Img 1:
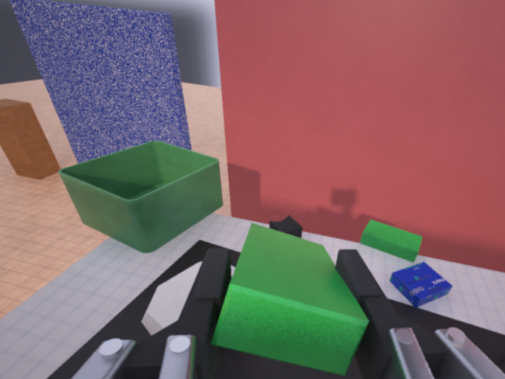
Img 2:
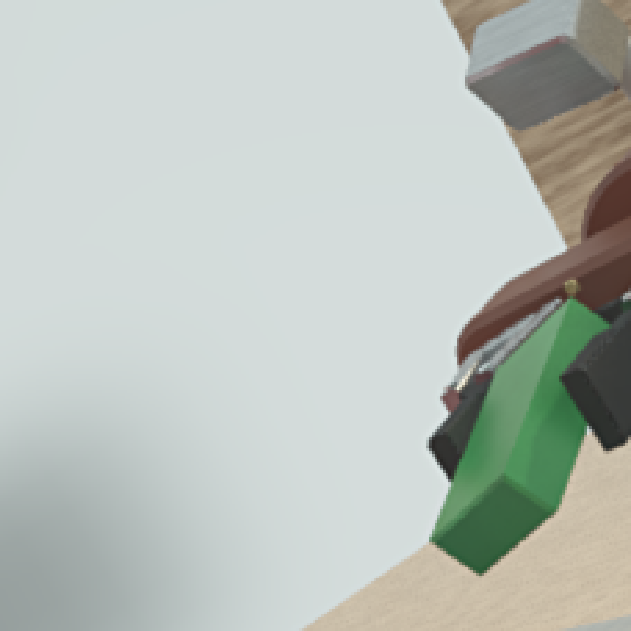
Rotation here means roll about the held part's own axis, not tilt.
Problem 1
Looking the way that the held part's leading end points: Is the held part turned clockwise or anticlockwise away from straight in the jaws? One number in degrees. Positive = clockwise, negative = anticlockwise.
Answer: +16

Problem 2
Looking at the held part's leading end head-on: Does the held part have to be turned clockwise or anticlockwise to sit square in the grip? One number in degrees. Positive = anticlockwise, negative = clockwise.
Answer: -16

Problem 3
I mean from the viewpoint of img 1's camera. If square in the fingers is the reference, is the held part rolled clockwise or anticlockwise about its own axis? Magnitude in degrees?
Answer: clockwise, 16 degrees
